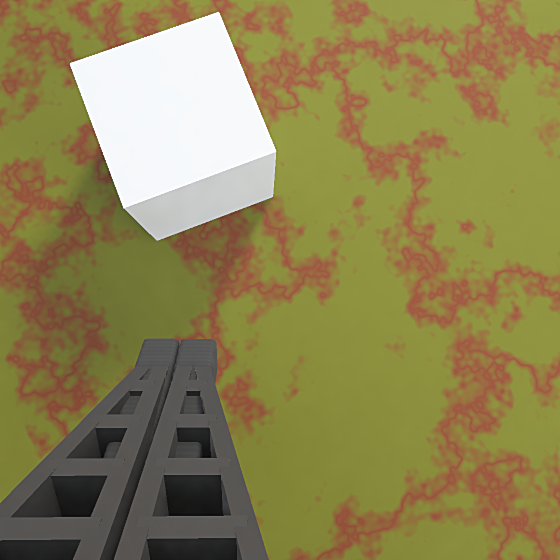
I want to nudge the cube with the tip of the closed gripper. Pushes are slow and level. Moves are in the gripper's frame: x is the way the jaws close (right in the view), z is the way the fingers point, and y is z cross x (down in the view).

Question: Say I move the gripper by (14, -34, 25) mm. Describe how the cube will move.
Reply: It slides, and turns counterclockwise by about 30° (seen from above).
